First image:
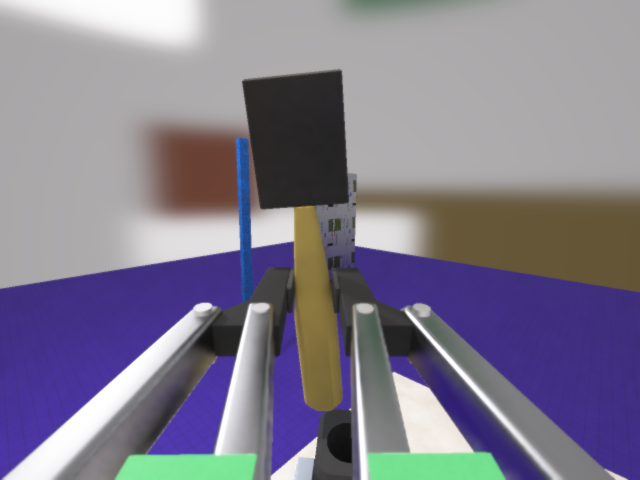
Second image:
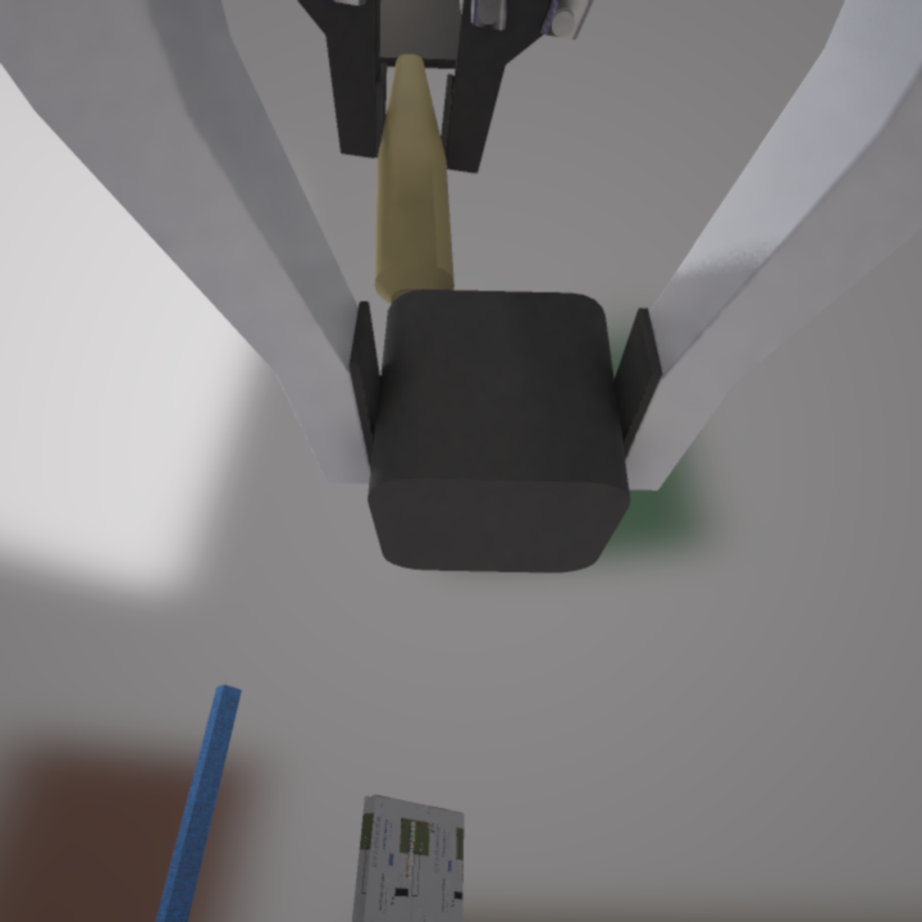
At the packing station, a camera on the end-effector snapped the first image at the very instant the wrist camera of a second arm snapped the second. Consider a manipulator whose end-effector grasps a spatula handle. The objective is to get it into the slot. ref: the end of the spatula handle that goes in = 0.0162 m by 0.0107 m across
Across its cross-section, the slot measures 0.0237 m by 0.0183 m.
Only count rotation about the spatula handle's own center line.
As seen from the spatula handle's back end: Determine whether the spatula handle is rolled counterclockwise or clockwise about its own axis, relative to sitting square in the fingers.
clockwise
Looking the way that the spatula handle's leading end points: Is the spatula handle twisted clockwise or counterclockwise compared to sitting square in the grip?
clockwise
